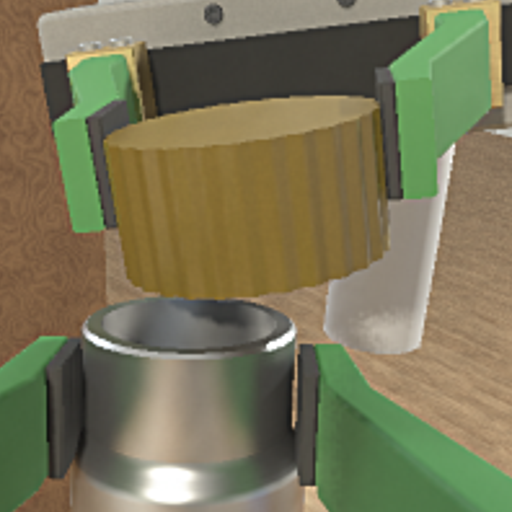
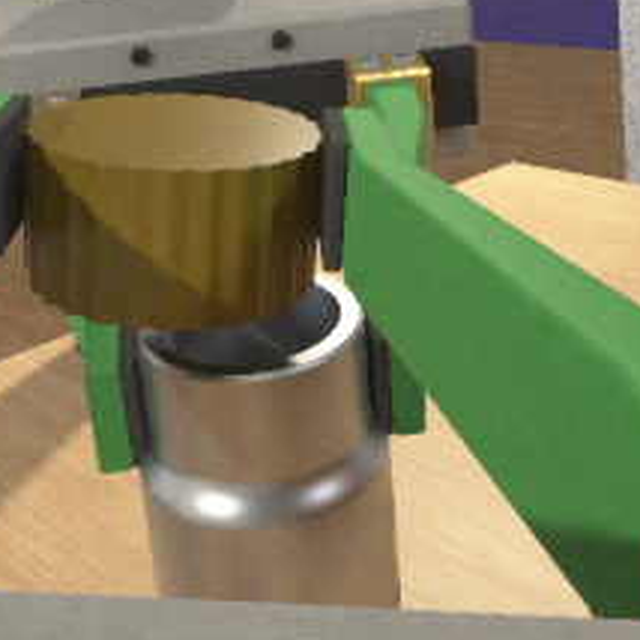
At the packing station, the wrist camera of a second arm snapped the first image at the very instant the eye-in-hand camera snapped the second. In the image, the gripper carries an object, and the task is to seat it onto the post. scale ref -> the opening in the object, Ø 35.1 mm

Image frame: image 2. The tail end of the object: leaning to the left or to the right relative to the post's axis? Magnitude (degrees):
Right, 8.5°

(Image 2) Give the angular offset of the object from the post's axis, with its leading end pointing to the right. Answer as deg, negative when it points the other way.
-8.5

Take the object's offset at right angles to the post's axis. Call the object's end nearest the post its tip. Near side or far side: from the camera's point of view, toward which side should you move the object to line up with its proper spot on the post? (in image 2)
Far side

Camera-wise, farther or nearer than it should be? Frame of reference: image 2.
Nearer

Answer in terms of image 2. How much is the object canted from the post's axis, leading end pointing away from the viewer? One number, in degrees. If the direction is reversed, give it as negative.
-3.5
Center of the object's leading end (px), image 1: (257, 255)
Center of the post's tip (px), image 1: (189, 321)
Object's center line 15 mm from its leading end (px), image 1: (245, 159)
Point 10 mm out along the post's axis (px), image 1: (190, 259)
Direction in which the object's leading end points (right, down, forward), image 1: [0.13, 0.93, 0.35]
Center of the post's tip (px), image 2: (249, 316)
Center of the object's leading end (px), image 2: (170, 269)
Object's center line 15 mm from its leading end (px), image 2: (174, 167)
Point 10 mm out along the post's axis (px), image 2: (242, 254)
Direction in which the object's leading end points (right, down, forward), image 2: [-0.05, 0.98, 0.21]
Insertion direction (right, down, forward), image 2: [0.10, 0.95, 0.28]
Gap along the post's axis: 0.010 m
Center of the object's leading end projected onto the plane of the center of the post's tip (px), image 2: (179, 333)
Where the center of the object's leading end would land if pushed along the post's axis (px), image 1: (255, 319)
